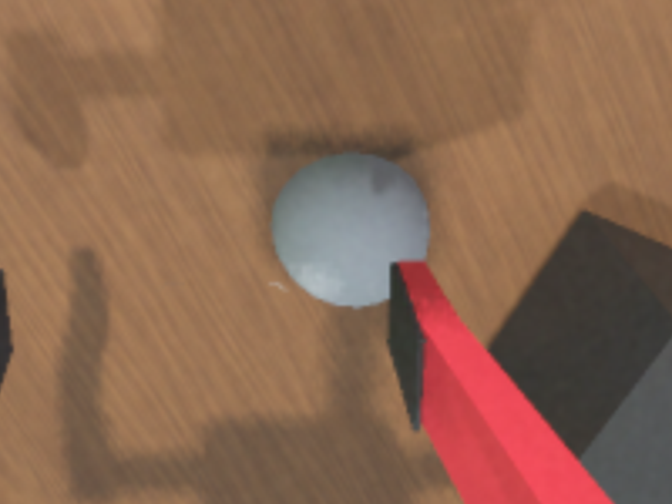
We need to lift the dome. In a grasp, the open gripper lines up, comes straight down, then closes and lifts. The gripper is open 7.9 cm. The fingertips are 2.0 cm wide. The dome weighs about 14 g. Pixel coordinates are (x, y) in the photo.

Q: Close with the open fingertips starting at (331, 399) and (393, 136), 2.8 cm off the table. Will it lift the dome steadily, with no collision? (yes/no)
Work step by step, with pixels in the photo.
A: Way in: clear.
Between the pads: nothing. They close 0.5 cm short of it.
Answer: no
